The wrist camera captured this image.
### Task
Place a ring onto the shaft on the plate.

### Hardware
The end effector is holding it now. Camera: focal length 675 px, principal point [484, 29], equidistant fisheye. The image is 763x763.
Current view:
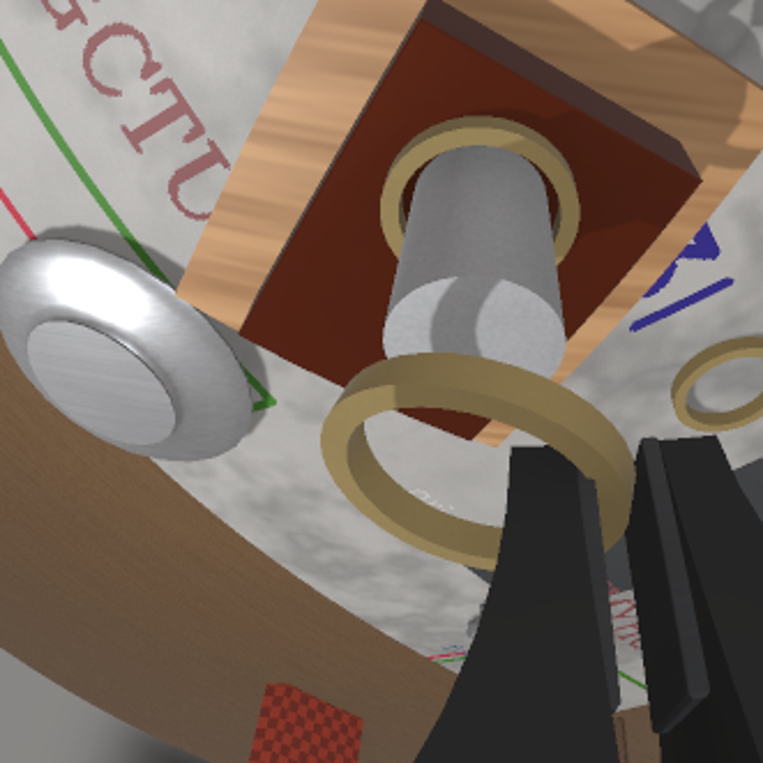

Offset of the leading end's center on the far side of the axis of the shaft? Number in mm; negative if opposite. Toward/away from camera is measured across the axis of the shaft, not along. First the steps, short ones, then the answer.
Leading end at [480, 460], shaft at [474, 347]
Gap along the axis ≈ 18.2 mm
Pushed straight on, it lands at [483, 357]
Its miss has a component of 10.3 px to the far side
Scale that way ≈ 5.24 px/mm
Offset = 10.3 / 5.24 = 2.0 mm
Final answer: 2.0
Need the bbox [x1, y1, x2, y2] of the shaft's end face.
[383, 276, 565, 406]
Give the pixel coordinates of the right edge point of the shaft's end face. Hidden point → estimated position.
[565, 348]
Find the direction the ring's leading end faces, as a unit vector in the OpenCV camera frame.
[0.27, -0.26, 0.93]
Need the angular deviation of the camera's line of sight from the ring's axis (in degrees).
54°
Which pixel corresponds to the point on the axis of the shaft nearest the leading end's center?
[469, 450]
